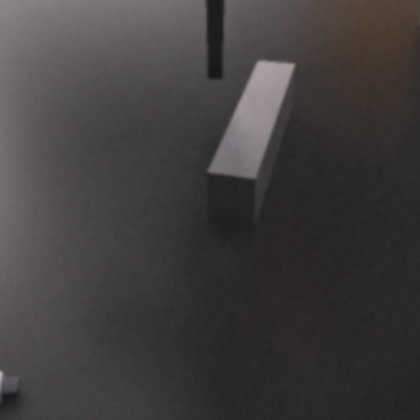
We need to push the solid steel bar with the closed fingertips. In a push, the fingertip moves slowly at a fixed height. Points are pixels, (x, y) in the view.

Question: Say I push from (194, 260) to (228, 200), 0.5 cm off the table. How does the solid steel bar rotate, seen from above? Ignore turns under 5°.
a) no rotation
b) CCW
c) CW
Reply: a
